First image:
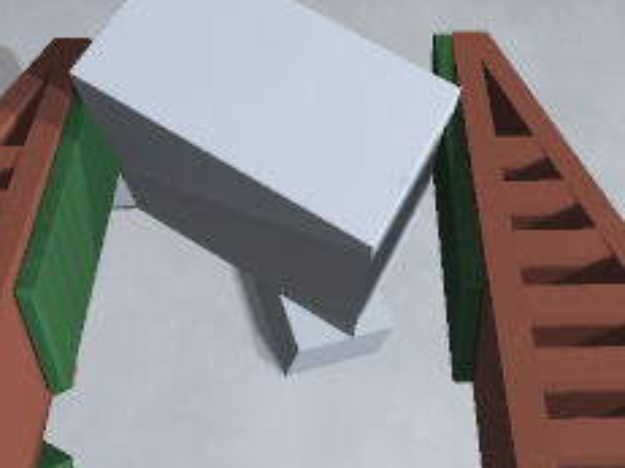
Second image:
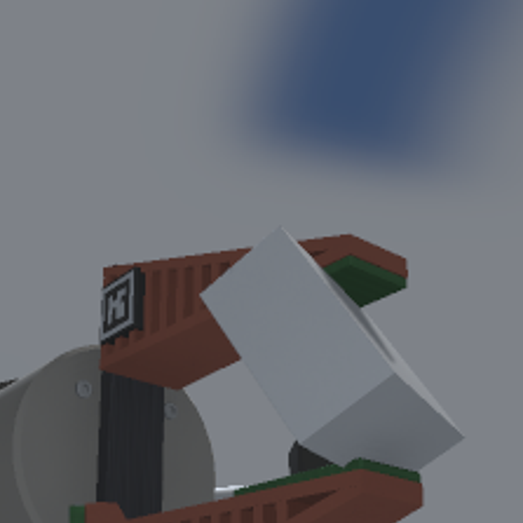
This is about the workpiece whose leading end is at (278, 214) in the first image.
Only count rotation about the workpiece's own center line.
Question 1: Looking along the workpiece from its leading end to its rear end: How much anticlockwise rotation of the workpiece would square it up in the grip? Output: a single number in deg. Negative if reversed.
-30

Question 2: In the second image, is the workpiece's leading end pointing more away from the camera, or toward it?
Toward

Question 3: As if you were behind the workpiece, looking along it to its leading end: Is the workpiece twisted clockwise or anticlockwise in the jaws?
Clockwise

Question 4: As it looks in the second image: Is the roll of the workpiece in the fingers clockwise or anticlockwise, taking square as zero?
Anticlockwise

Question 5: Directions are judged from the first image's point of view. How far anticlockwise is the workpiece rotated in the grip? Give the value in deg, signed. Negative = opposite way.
-30
